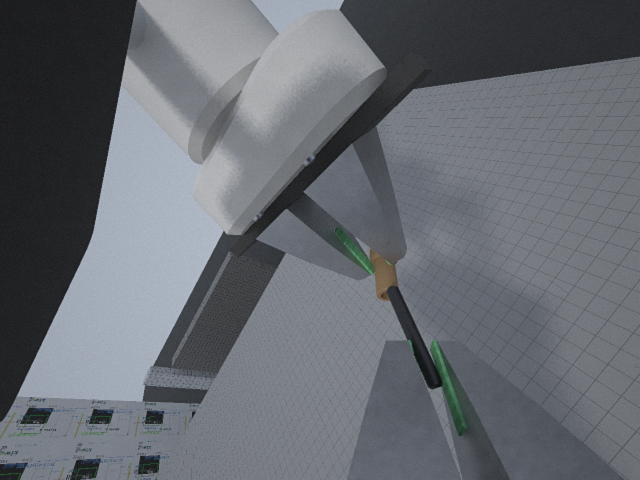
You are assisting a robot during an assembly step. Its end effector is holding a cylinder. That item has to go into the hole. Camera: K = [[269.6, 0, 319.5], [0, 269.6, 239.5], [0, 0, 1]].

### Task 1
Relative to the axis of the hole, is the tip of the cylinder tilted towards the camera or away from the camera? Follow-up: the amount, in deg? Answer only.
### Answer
towards, 12 degrees
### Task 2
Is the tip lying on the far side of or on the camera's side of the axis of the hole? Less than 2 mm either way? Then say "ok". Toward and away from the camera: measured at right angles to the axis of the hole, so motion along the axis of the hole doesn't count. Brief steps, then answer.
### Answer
Tip at (391, 287), hole at (388, 295)
Gap along the axis ≈ 0.6 mm
Pushed straight in, it lands at (391, 286)
Its miss has a component of 8.9 px towards the camera
Scale that way ≈ 1.49 px/mm
Offset = 8.9 / 1.49 = 6.0 mm
So: camera's side
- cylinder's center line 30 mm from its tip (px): (430, 374)
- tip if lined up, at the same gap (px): (388, 297)
